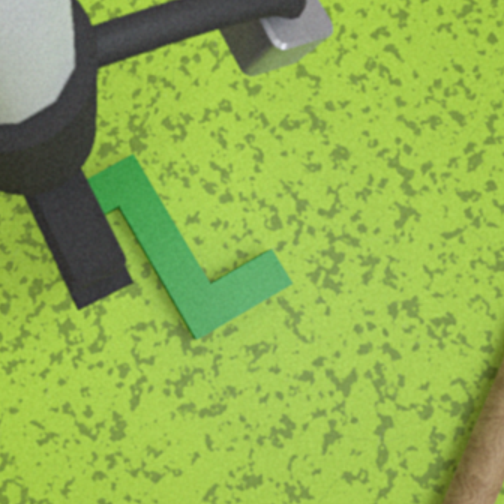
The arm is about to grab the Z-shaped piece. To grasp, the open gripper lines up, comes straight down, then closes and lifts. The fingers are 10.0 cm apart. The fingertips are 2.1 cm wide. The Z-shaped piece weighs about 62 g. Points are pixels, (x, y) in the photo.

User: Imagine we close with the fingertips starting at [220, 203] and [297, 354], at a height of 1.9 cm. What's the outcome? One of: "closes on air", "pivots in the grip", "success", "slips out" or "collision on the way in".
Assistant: closes on air
